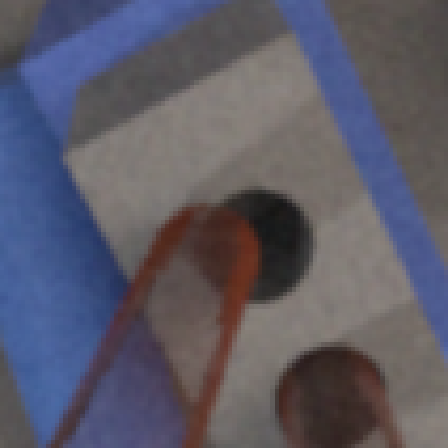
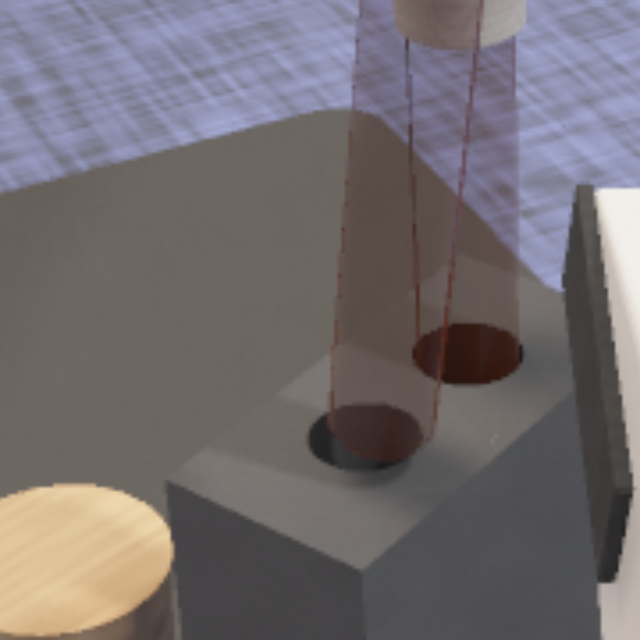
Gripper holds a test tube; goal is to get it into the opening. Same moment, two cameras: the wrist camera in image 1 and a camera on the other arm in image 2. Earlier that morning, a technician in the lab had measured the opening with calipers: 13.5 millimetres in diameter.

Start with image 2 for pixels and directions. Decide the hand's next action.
Swing the test tube's tail end 6° to the left and 7° away from the viewer, pivoting on its leading end. Shift the test tube 1.9 mm to the left and 5.6 mm away from the viewer. Then slide it straight in.
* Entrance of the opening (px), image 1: (255, 247)
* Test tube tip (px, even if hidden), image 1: (205, 255)
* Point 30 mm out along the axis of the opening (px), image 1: (272, 316)
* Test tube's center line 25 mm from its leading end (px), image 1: (177, 324)
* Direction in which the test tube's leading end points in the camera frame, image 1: [0.19, -0.47, 0.86]
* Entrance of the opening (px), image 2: (364, 436)
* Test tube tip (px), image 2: (381, 427)
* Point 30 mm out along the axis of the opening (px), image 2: (353, 217)
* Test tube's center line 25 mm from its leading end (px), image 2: (397, 256)
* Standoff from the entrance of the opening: 5.4 mm
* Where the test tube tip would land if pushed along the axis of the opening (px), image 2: (382, 464)
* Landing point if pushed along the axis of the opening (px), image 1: (204, 244)
